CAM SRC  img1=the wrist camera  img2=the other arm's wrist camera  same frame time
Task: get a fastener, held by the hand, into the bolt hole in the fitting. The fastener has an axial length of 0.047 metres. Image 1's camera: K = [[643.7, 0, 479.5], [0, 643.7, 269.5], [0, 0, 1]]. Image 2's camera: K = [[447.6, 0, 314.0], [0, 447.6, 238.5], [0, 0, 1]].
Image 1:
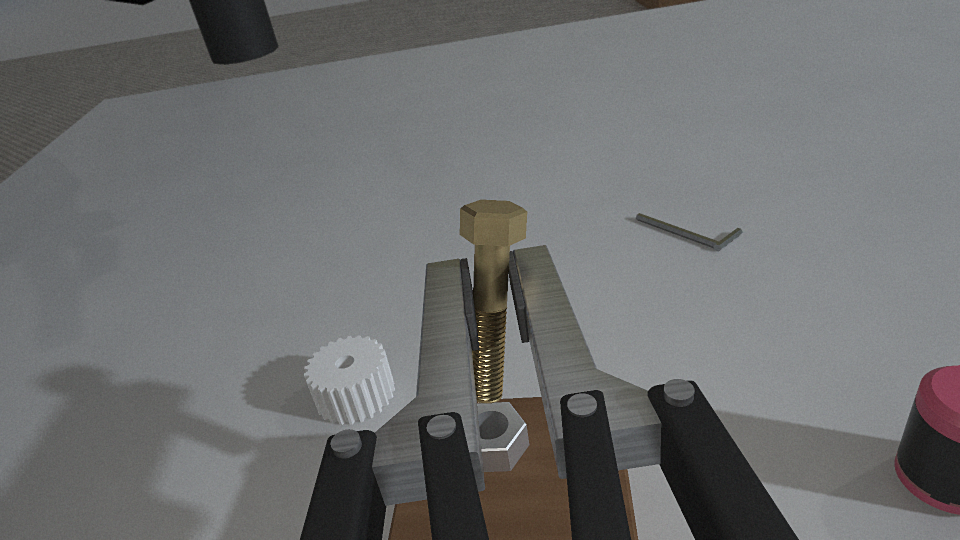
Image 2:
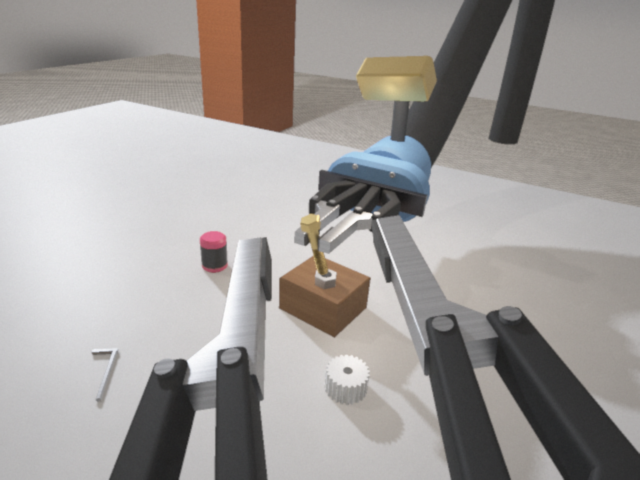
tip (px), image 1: (486, 395)
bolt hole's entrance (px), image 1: (489, 424)
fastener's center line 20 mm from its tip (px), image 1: (489, 319)
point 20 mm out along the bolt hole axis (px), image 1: (478, 361)
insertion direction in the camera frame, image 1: [0.14, 0.82, 0.55]
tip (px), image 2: (323, 271)
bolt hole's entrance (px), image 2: (326, 274)
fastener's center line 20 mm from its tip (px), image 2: (317, 250)
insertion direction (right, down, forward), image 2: [-0.05, 0.87, 0.49]
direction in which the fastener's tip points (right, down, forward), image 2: [0.21, 0.80, 0.57]
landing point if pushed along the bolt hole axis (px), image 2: (322, 277)
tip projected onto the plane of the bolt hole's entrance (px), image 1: (488, 410)
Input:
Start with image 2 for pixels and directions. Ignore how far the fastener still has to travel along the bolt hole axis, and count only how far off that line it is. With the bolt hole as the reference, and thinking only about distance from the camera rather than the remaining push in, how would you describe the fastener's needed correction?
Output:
Further from the camera
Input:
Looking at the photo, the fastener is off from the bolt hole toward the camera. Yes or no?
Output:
Yes
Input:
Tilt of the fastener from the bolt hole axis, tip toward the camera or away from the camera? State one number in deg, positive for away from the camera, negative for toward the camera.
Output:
7
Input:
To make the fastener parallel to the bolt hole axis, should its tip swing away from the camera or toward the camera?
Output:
toward
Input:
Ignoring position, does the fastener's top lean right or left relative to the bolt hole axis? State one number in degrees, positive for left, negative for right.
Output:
15
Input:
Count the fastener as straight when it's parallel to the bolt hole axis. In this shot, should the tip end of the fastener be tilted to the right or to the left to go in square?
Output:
It should be tilted to the left.
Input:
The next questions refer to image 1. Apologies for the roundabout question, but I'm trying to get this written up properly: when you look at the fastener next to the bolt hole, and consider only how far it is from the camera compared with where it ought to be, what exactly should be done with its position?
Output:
Move it closer to the camera
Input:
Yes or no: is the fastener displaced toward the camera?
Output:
No
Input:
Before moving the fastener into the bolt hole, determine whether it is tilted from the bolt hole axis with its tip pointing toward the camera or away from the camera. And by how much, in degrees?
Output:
12° toward
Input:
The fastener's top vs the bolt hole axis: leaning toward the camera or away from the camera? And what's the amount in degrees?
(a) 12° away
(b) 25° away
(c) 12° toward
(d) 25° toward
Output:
a
